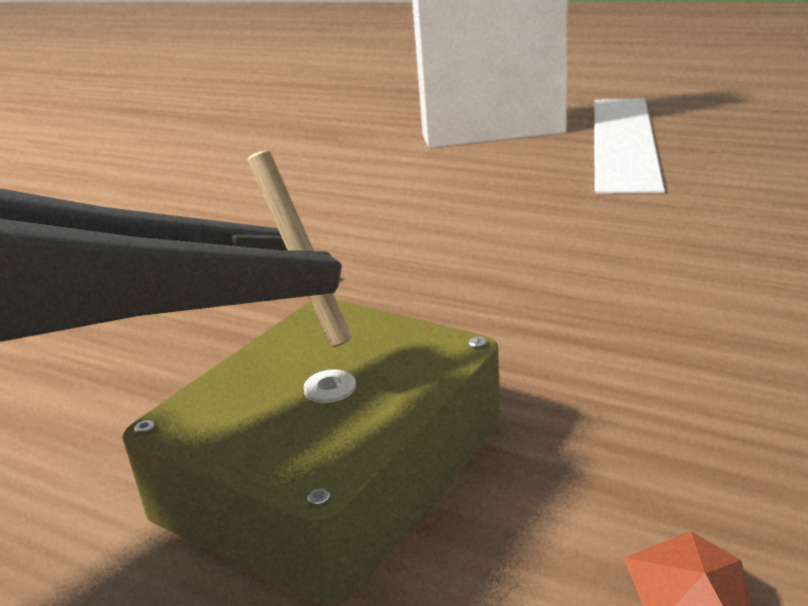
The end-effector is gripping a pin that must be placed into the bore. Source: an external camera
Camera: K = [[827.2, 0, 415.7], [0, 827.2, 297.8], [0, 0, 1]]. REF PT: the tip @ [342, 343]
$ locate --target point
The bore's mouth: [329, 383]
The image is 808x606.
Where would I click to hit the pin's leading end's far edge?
[342, 342]
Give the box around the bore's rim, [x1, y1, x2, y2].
[317, 376, 341, 389]
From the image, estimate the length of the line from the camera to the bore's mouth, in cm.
20.3 cm
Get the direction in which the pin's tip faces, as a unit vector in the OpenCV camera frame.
[0.39, 0.91, 0.10]
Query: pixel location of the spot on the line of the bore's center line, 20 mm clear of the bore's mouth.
[318, 311]
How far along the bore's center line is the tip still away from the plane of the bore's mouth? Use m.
0.0116 m
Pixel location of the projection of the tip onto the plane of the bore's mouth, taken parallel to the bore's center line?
[347, 384]
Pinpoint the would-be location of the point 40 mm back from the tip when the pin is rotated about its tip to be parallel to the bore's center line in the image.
[319, 182]
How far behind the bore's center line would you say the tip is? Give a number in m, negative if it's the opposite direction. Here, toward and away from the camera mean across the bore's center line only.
-0.0021
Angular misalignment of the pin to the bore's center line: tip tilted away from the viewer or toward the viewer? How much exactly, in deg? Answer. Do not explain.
toward, 24°
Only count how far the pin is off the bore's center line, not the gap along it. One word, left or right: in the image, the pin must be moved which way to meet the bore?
left
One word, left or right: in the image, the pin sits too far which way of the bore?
right
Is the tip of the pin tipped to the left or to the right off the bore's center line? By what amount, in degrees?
right, 15°
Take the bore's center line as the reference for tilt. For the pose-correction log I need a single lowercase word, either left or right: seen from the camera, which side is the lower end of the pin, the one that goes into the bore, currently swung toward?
right
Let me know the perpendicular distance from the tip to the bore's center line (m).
0.0048 m
